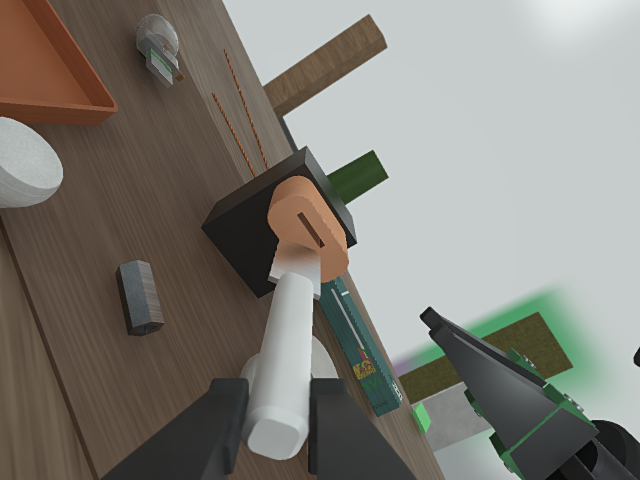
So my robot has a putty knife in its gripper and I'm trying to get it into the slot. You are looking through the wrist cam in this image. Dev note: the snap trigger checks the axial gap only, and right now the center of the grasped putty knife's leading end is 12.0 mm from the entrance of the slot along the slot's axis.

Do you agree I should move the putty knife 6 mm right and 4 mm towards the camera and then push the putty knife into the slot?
Not yet. Tilt the putty knife's back end 6 degrees away from the camera, pivoting on its tip. Twist it 34 degrees clockwise, as seen from its back end. Then make that move, and guide it straight in.

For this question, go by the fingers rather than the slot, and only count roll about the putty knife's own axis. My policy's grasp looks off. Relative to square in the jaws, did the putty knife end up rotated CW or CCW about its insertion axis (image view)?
CW
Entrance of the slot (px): [311, 230]
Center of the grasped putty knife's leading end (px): [300, 245]
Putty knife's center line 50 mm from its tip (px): [294, 283]
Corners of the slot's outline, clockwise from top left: [296, 214], [301, 211], [325, 245], [320, 248]
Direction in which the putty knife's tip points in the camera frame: [0.00, -0.32, 0.95]
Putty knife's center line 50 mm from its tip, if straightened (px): [295, 295]
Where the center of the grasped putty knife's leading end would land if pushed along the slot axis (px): [300, 236]
